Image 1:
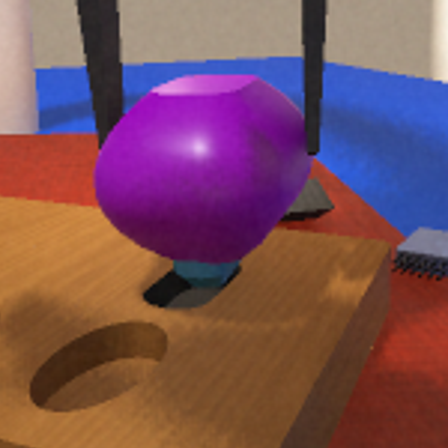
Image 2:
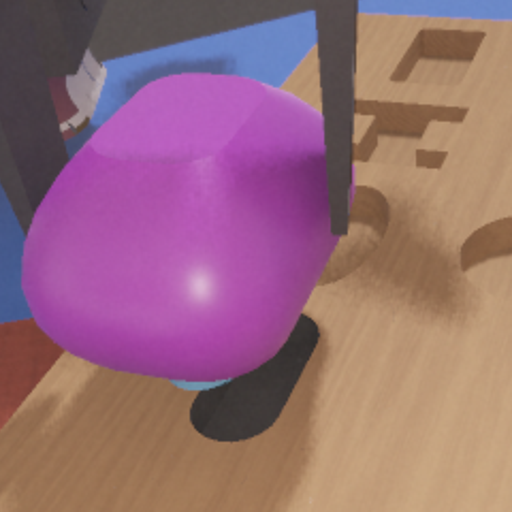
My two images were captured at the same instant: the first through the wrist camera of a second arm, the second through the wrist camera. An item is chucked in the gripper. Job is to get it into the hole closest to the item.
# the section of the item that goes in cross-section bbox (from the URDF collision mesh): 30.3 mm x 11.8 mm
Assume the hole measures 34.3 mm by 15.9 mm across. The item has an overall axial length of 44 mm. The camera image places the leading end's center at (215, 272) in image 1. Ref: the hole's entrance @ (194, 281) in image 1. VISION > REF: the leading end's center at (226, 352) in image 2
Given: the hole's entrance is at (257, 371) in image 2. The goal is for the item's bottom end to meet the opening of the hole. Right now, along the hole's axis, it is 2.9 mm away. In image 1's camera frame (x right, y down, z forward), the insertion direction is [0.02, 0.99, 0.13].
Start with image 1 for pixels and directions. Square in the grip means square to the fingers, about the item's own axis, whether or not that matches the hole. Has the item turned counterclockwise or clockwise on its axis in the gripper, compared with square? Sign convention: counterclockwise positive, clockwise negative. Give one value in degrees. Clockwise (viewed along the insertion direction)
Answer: -14
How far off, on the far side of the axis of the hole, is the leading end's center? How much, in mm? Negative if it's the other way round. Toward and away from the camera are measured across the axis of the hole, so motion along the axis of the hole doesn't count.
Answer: -2
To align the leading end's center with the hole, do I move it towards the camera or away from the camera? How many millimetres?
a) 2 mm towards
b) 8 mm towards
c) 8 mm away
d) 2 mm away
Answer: d
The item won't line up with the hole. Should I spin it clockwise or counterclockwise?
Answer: Spin it 3° clockwise.
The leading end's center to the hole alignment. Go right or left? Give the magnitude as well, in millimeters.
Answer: 5 mm left
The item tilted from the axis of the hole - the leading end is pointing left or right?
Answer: Right
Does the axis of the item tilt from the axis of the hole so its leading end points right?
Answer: Yes
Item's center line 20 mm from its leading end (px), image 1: (211, 188)
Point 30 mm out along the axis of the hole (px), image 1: (192, 154)
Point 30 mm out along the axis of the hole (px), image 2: (226, 226)
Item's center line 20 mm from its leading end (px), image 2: (208, 257)
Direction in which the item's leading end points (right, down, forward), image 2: [0.03, 0.73, 0.69]
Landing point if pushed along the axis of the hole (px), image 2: (229, 365)
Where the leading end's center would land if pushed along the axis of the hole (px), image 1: (215, 285)
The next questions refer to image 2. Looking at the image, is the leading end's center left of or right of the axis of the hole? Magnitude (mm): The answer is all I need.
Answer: 4 mm left
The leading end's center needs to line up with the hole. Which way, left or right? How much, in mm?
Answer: 4 mm right
